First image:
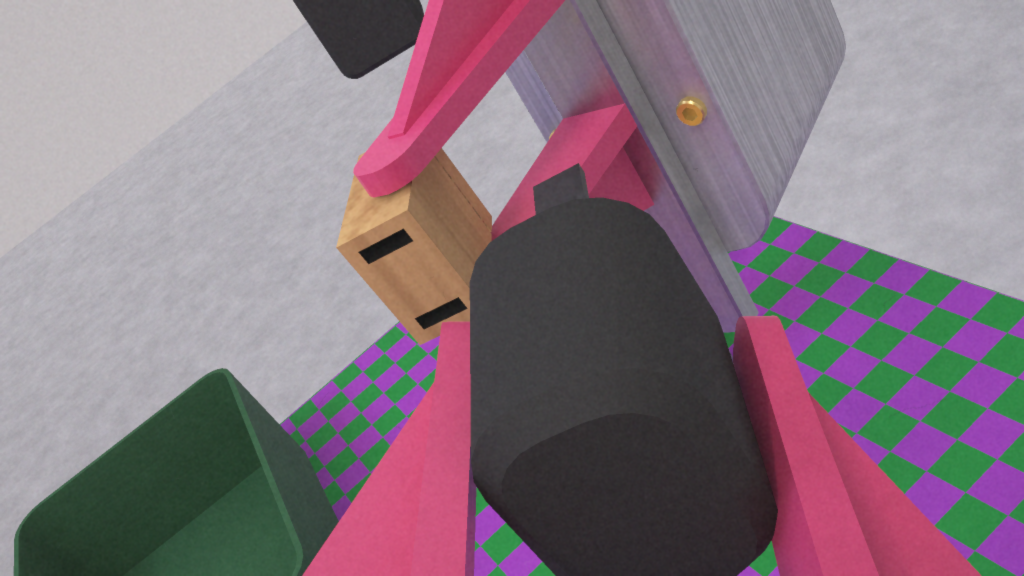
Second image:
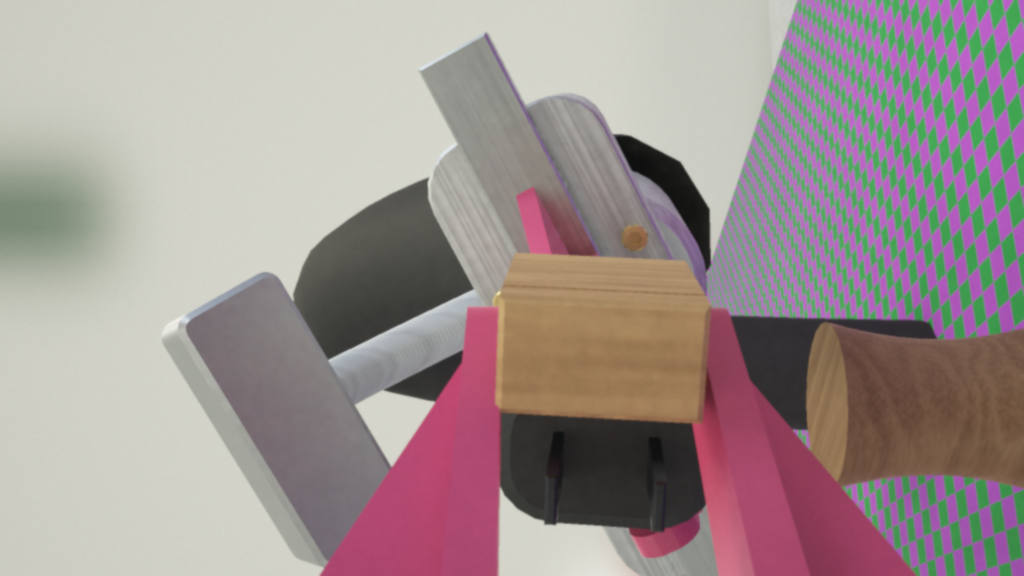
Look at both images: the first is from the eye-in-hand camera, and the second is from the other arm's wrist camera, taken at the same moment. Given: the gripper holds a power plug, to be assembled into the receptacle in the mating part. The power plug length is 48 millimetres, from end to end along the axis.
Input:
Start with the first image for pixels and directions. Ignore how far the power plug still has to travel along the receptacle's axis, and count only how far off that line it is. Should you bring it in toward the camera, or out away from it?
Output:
Out away from it
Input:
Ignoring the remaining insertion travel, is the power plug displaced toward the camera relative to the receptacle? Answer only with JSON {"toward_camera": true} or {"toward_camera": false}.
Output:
{"toward_camera": true}
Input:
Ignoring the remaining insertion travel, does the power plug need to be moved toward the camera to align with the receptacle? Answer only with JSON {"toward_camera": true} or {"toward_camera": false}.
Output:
{"toward_camera": false}
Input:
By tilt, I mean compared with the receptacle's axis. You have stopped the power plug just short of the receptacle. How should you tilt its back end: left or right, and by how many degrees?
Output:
Left, 2°
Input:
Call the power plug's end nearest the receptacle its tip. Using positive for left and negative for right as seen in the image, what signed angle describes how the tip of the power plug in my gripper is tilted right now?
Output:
2°
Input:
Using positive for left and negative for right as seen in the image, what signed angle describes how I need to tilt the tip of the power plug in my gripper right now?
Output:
-2°
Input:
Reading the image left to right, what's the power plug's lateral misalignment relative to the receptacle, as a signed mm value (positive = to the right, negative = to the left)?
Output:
+21 mm
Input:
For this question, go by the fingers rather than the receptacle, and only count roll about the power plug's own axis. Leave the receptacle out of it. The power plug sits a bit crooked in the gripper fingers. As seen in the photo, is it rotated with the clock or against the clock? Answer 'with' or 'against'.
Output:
against
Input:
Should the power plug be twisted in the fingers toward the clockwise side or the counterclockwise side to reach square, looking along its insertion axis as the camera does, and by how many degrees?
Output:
the clockwise side, 30 degrees
